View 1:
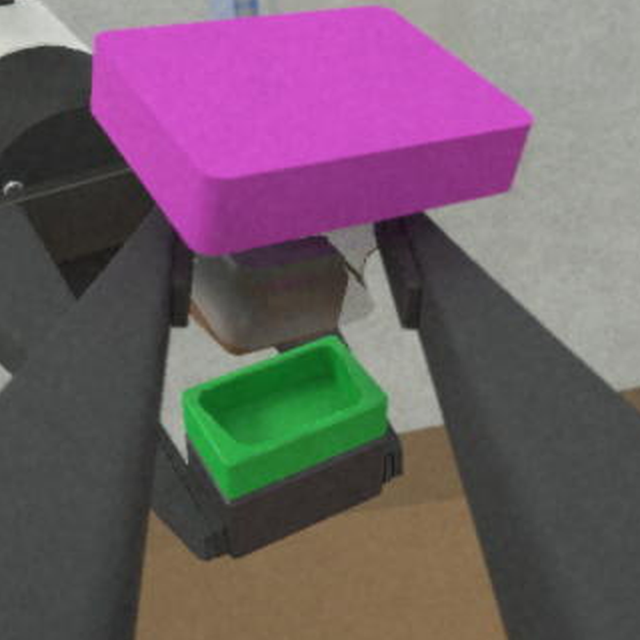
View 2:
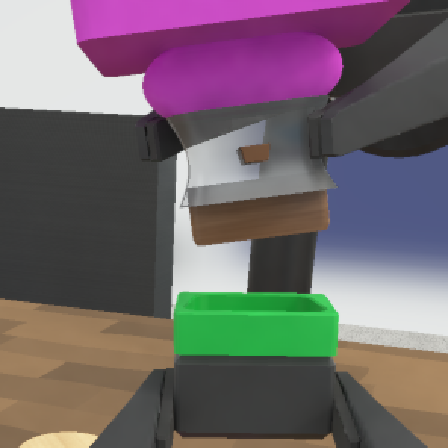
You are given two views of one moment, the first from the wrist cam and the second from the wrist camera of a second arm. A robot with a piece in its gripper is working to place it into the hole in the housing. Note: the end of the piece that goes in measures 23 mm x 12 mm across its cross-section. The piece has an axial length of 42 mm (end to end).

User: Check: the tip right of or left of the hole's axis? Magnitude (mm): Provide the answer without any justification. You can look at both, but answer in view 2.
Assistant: right, 1 mm
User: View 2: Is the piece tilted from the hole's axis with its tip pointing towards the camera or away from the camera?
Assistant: towards
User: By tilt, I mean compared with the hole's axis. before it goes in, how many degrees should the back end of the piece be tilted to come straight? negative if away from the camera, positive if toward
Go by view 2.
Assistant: +4°
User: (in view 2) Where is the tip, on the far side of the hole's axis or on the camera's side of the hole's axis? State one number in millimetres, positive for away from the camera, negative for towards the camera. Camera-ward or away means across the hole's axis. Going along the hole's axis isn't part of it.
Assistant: -4
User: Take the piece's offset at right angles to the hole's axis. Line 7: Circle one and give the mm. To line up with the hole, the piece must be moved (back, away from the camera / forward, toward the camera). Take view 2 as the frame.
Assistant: Back, away from the camera, 4 mm
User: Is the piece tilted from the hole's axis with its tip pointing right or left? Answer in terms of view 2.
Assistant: right
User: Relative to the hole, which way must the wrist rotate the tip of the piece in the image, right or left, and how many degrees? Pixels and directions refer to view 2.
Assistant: Left, 8 degrees
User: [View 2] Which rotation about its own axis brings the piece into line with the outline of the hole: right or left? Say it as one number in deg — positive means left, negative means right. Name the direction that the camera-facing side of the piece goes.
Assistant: 1
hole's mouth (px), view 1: x=284, y=394
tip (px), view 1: x=268, y=319
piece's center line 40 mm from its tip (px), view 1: x=310, y=91
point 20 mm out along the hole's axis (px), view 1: x=282, y=296
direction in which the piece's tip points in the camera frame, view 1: [-0.14, 0.82, 0.55]
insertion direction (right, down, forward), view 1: [0.02, 0.83, 0.56]
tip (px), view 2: x=260, y=236
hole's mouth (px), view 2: x=254, y=301
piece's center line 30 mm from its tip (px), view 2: x=239, y=53
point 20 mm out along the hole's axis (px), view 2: x=257, y=190
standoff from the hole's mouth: 13 mm
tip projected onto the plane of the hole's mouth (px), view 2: x=257, y=307
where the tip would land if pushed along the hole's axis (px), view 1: x=270, y=378
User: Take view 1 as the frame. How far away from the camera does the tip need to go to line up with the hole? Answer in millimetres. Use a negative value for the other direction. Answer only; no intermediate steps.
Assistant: -4
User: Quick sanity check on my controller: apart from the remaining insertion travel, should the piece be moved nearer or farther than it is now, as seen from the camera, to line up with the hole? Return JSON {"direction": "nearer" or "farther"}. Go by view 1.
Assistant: {"direction": "nearer"}
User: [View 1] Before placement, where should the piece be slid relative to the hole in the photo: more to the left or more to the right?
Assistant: It should be slid more to the right.
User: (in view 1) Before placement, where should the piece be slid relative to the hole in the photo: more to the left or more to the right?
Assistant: It should be slid more to the right.
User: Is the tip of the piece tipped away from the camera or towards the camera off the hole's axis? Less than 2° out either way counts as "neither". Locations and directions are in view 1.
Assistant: neither
